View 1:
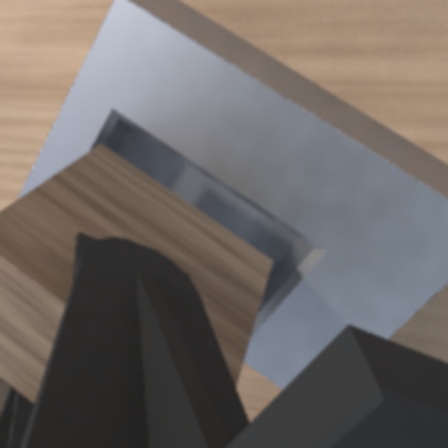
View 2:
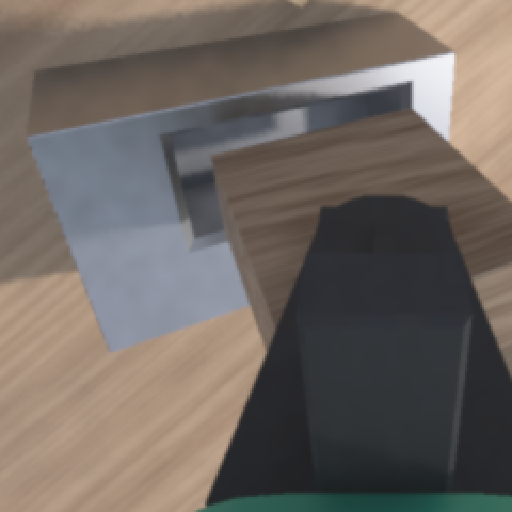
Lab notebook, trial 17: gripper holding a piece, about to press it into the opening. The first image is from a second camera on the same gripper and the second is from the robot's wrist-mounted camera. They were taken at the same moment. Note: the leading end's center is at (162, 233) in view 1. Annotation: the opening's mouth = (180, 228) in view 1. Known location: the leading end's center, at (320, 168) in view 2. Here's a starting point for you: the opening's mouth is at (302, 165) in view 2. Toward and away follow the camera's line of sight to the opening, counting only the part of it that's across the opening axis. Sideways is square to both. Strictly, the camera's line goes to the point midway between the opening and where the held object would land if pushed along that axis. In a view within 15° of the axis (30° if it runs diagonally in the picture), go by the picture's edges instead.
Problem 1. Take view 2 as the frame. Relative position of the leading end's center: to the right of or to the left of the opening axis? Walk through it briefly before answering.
Leading end at (320, 168), opening at (302, 165)
Gap along the axis ≈ 4.6 mm
Pushed straight in, it lands at (313, 157)
Its miss has a component of 13.5 px to the right
Scale that way ≈ 4.38 px/mm
Offset = 13.5 / 4.38 = 3.1 mm
Final answer: right
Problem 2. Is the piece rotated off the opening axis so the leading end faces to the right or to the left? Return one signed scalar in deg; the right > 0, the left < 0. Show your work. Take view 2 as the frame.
Leading end at (320, 168)
10 mm back along its center line: (336, 193)
If it were straight, that would be at (336, 193)
The difference has a component of 0.1 px to the right
At about 4.78 px/mm, that's 0.1 / 4.78 = 0.0 mm
Its back end leans asin(0.0 / 10) = 0° that way
Final answer: 0
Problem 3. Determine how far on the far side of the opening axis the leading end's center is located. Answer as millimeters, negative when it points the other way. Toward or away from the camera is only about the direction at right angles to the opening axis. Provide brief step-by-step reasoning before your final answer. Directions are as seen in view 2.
View 2: leading end at (320, 168), opening at (302, 165)
View 1: leading end at (162, 233), opening at (180, 228)
Let g be the gap along the axis, d the offset away from view 2's camera, and s the offset to the right in view 2
s ≈ 3.1 mm
In view 2 it looks 2.6 mm out along the axis: 0.61 g + 0.79 d - 0.02 s = 2.6
In view 1 it looks 3.3 mm out along the axis: 0.48 g - 0.82 d + 0.32 s = 3.3
Solving: g = 4.6 mm, d = -0.1 mm
Final answer: -0.1
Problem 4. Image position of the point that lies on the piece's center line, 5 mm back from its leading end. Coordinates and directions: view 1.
(155, 242)
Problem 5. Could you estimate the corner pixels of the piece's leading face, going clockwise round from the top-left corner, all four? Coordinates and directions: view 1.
(101, 143), (273, 259), (222, 321), (65, 209)
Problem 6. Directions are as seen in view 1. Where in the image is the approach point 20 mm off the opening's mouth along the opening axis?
(154, 267)
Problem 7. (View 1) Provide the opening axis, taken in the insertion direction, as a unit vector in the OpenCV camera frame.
[0.38, -0.31, 0.87]
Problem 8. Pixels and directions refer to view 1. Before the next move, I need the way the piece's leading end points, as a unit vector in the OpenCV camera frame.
[0.39, -0.31, 0.87]
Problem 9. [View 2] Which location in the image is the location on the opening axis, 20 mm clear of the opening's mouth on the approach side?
(333, 216)
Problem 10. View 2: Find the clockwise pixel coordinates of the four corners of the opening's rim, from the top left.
(171, 141), (405, 89), (403, 184), (195, 244)
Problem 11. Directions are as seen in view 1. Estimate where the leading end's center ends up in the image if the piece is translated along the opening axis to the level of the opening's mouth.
(168, 225)
